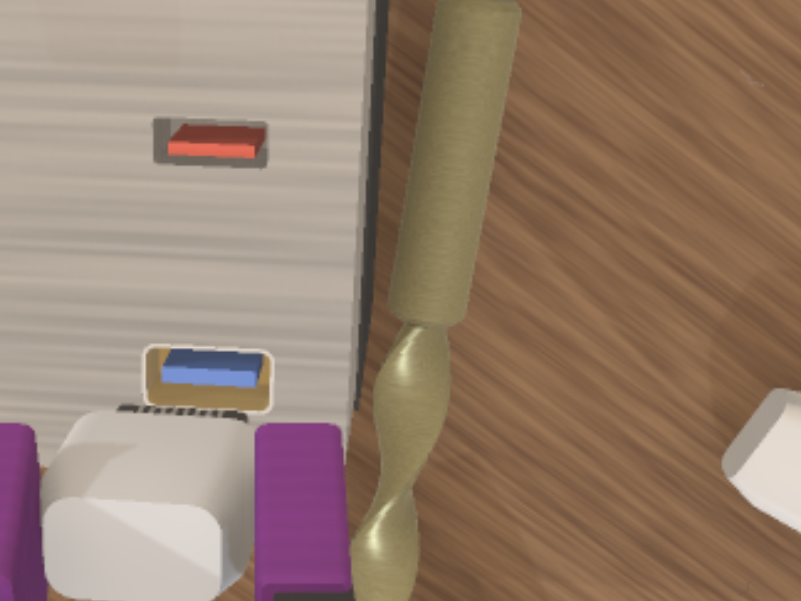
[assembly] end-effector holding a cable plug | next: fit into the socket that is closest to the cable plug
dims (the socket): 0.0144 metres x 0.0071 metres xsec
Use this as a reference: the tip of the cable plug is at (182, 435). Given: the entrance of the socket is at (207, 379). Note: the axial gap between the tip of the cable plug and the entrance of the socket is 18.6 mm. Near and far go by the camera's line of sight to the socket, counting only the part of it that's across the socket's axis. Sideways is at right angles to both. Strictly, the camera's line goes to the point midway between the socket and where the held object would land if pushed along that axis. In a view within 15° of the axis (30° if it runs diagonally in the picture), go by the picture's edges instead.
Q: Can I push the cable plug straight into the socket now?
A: Yes. It's lined up and straight, so slide it straight in.
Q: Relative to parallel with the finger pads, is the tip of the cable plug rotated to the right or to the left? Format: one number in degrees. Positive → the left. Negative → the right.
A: -6.8
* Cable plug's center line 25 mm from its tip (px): (138, 539)
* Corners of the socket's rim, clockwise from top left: (146, 346), (270, 353), (269, 411), (146, 404)
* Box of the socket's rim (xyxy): [146, 346, 270, 411]
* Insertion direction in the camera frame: [0.11, -0.40, 0.91]
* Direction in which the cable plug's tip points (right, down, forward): [0.12, -0.40, 0.91]
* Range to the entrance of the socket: 17.3 cm
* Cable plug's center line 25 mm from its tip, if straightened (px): (139, 537)
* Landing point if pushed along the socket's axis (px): (207, 377)
